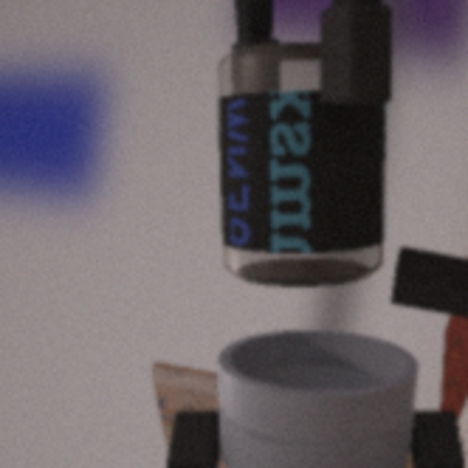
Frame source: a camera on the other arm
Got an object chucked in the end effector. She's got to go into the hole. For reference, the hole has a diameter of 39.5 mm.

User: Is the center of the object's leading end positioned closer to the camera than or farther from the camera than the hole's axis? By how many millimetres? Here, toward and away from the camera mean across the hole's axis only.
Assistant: Closer, 6.6 mm
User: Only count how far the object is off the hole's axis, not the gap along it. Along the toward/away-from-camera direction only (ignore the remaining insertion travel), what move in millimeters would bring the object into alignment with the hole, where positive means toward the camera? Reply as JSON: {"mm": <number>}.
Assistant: {"mm": -6.6}
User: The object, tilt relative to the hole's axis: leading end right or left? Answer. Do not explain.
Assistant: Right
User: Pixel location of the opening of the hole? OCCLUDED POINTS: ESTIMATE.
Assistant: [318, 357]
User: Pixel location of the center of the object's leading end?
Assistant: [303, 270]
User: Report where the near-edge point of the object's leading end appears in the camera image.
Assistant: [302, 287]
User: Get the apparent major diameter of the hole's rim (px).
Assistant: 178 px
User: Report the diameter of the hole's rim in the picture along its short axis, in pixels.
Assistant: 58 px
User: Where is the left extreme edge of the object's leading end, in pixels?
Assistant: [234, 271]
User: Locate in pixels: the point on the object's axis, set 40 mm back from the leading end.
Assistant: [301, 71]
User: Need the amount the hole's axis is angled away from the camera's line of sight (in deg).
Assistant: 71°
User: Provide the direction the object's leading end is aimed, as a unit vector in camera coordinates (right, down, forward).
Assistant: [0.01, 0.93, 0.36]
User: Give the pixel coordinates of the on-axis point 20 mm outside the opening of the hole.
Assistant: [322, 268]
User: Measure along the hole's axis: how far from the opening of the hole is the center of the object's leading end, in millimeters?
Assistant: 20.7 mm
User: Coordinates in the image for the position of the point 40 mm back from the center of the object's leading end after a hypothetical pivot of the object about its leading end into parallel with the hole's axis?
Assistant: [310, 71]
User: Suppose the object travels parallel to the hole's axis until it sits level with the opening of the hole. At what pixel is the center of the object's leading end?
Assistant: [300, 367]
